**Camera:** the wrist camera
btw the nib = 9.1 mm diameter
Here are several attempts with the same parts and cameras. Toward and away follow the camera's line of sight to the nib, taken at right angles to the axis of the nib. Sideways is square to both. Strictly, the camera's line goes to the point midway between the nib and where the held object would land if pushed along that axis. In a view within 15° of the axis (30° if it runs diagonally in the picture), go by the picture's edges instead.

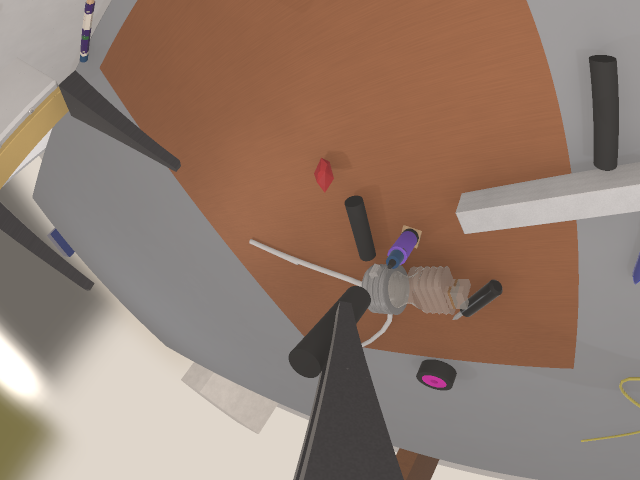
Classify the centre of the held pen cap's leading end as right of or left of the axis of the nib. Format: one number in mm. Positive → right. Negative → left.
-4
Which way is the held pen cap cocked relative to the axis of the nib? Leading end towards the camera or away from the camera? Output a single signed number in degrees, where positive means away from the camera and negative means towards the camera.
2
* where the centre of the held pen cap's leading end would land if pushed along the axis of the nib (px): (383, 264)
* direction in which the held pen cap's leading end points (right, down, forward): [0.45, -0.32, 0.83]

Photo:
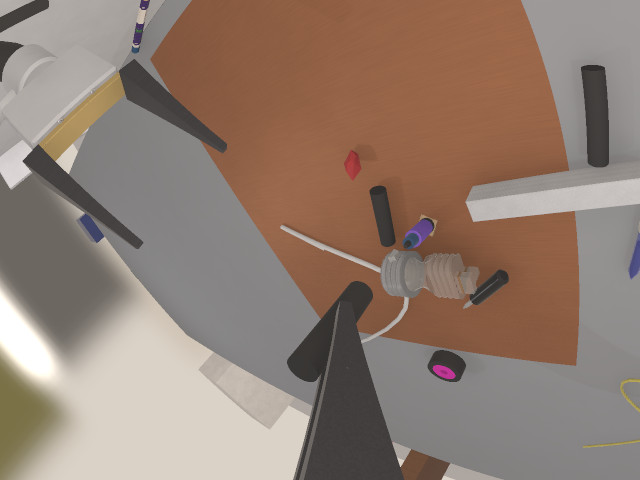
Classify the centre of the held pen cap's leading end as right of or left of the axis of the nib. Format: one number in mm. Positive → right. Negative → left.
3
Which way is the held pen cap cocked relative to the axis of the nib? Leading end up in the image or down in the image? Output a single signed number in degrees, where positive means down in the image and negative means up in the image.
-7
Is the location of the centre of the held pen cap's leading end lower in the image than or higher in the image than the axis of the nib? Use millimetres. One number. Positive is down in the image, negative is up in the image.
-1
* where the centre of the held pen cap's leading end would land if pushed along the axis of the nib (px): (409, 245)
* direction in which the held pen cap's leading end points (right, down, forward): [0.48, -0.42, 0.77]

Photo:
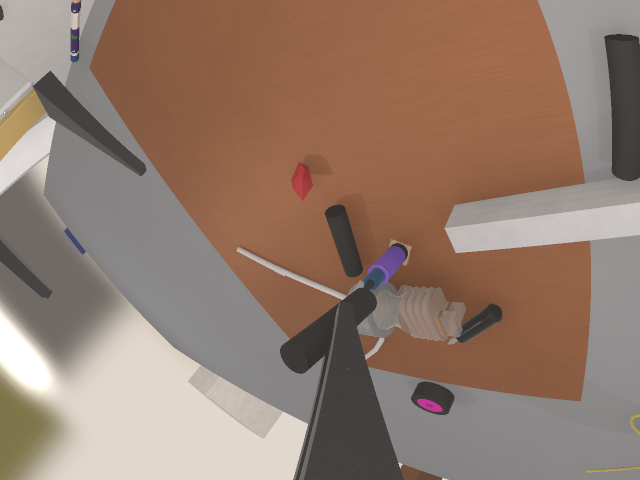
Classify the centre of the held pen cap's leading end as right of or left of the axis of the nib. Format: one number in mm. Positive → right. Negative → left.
3
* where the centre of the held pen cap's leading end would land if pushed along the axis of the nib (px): (371, 292)
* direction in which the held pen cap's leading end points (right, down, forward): [0.58, -0.28, 0.77]
